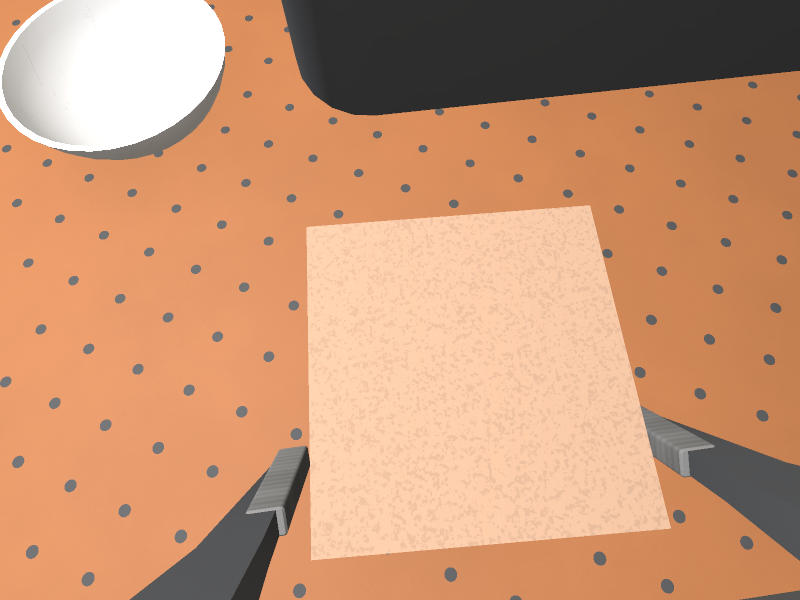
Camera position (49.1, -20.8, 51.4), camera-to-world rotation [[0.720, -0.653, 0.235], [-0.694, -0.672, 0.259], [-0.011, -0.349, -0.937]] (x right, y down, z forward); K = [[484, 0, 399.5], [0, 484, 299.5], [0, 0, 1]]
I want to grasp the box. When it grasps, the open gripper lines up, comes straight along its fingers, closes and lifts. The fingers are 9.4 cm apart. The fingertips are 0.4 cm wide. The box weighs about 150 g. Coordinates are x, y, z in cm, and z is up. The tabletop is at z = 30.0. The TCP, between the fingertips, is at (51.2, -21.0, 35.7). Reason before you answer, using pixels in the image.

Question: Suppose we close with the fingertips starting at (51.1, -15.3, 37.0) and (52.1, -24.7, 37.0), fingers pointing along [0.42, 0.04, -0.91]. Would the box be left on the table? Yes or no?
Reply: Open fingertips: (333, 300) and (585, 509)
Their height above the table: 7.0 cm
Way in: a finger hits the box at (600, 526).
Answer: Yes
